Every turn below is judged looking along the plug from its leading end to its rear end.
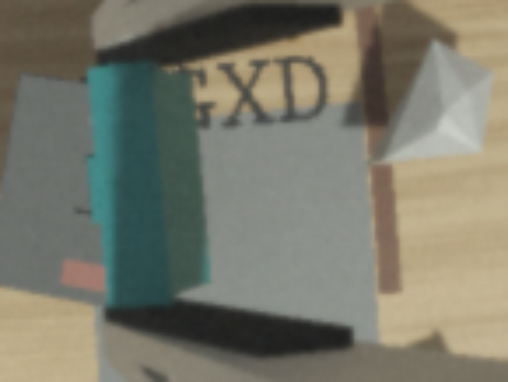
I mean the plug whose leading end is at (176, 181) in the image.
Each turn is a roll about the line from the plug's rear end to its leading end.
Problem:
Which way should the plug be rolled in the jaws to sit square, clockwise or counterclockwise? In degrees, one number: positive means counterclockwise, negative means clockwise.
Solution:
3
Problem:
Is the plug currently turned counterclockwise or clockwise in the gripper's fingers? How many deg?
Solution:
3° clockwise
